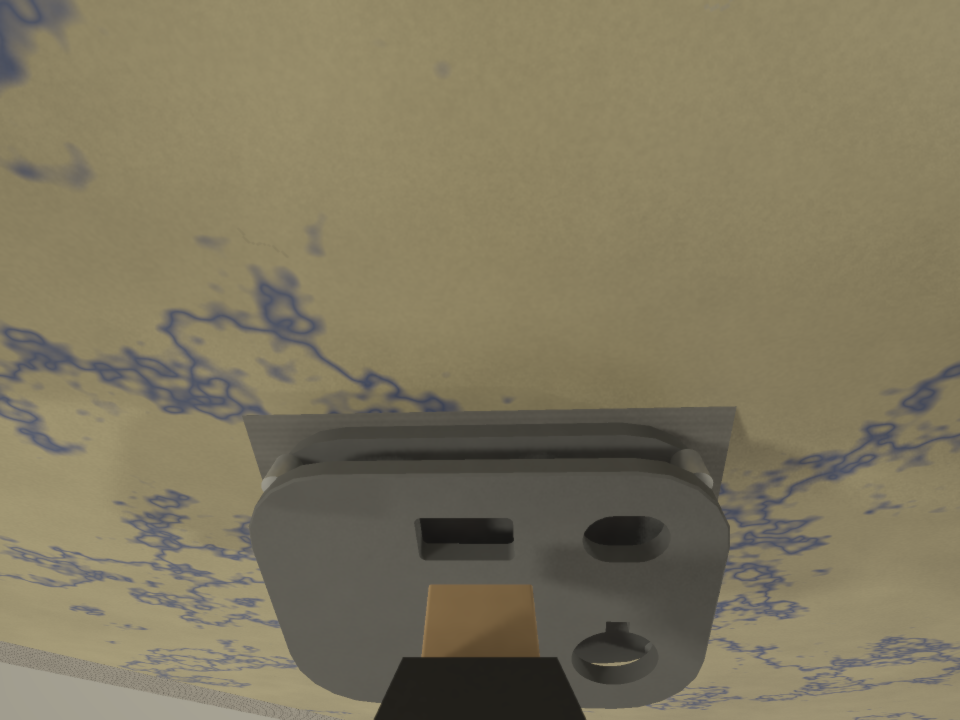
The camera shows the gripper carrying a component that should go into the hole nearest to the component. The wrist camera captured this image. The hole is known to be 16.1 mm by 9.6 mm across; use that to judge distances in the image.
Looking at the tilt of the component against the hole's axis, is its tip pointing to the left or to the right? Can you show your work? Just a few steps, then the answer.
Tip at (480, 603)
10 mm back along its center line: (480, 672)
If it were straight, that would be at (476, 672)
The difference has a component of 4.3 px to the right
At about 7.92 px/mm, that's 4.3 / 7.92 = 0.5 mm
Its tail end leans asin(0.5 / 10) = 3° that way, so its tip points to the left
Final answer: left
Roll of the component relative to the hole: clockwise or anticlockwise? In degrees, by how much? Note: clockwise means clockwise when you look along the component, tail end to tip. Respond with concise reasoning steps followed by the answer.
Across its tip, its midline runs from (430, 603) to (531, 603)
Matched to the hole, that would run from (430, 605) to (531, 601)
So it's rolled about 3° clockwise
Final answer: clockwise, 3 degrees
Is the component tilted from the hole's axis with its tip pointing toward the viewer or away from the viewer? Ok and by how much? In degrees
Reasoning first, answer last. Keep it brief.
Tip at (480, 603)
10 mm back along its center line: (480, 672)
If it were straight, that would be at (476, 672)
The difference has a component of 0.8 px toward the viewer
At about 4.81 px/mm, that's 0.8 / 4.81 = 0.2 mm
Its tail end leans asin(0.2 / 10) = 1° that way, so its tip points away from the viewer
Final answer: away, 1 degree
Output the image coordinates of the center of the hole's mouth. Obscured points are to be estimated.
(464, 539)
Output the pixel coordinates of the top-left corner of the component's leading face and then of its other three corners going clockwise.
(428, 583), (532, 583), (530, 622), (431, 622)
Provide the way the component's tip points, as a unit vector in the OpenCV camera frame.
[0.00, -0.45, 0.89]
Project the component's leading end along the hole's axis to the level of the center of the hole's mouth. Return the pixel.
(484, 539)
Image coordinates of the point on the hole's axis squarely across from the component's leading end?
(458, 603)
